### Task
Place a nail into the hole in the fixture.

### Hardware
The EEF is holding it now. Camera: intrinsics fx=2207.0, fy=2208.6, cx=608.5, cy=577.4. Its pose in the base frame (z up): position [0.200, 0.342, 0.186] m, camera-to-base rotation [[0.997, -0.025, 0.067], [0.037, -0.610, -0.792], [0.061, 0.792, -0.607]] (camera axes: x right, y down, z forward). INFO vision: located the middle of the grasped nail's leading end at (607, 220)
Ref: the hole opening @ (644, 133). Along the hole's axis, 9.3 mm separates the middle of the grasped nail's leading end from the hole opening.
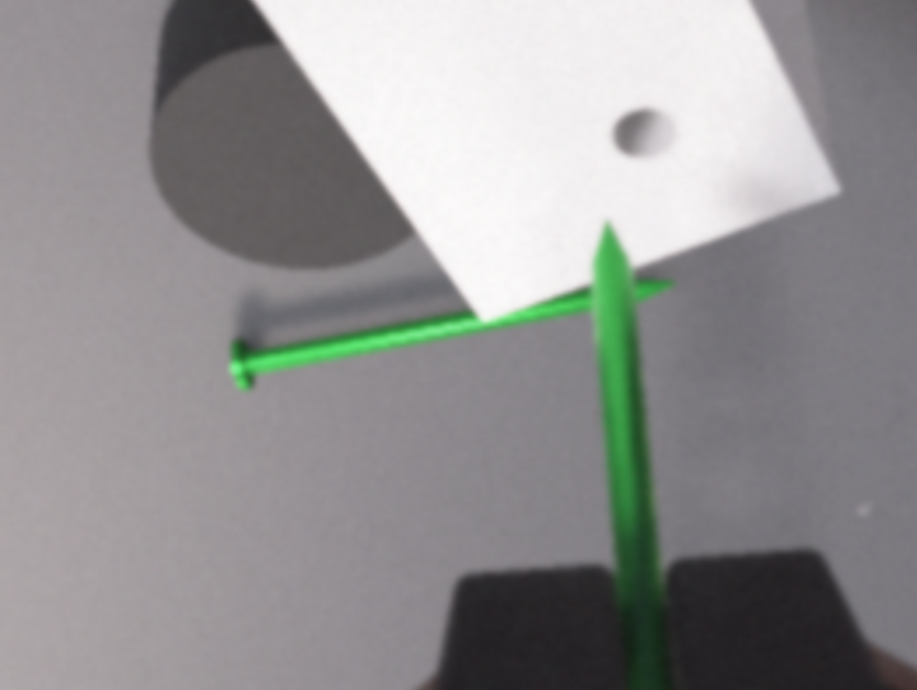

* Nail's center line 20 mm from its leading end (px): (627, 444)
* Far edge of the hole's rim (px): (646, 159)
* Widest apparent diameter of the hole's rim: 68 px
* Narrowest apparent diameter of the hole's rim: 52 px
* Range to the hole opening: 15.8 cm
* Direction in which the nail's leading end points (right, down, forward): [-0.06, -0.79, 0.61]
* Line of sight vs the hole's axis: 41 deg
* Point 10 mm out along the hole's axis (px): (654, 233)
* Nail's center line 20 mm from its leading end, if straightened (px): (626, 444)

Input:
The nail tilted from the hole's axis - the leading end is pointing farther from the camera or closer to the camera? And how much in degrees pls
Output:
0 deg

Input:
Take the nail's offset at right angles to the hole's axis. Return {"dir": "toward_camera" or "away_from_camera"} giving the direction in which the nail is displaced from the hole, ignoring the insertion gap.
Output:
{"dir": "toward_camera"}

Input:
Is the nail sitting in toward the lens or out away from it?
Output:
in

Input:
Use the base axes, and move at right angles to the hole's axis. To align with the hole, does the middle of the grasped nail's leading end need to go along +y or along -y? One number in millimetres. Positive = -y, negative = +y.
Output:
1

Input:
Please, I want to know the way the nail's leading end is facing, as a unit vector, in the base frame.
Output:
[0.00, 0.00, -1.00]

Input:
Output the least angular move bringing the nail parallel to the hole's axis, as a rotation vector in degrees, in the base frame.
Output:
[0, 0, 0]

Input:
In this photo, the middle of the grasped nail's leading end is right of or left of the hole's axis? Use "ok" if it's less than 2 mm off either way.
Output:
Left

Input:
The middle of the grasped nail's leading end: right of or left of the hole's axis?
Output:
Left
